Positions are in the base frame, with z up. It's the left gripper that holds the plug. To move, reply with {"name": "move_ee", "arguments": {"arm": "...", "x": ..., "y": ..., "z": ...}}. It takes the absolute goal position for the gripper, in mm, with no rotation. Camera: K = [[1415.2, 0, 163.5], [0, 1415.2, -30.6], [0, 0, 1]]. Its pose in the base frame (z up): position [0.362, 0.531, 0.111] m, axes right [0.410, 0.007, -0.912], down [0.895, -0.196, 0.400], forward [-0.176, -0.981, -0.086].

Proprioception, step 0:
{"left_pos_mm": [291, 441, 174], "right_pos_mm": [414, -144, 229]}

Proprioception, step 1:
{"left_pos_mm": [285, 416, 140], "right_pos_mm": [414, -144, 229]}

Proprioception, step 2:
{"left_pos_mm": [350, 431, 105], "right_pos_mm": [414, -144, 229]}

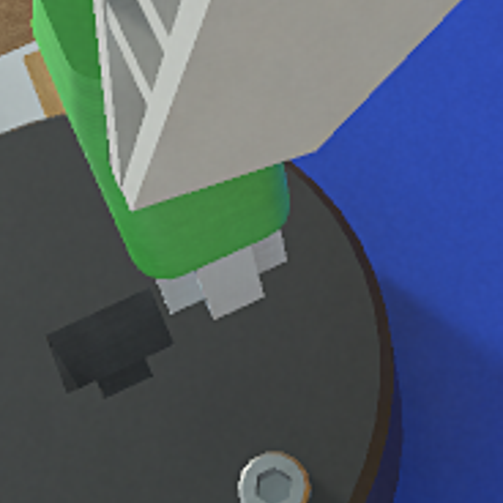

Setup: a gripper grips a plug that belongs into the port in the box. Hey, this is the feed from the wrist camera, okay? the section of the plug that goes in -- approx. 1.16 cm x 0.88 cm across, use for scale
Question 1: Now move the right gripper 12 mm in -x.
{"name": "move_ee", "arguments": {"arm": "right", "x": 402, "y": -144, "z": 229}}
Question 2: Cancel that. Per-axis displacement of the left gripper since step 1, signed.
[65, 15, -35]
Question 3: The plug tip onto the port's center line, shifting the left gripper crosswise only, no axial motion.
{"name": "move_ee", "arguments": {"arm": "left", "x": 344, "y": 428, "z": 118}}
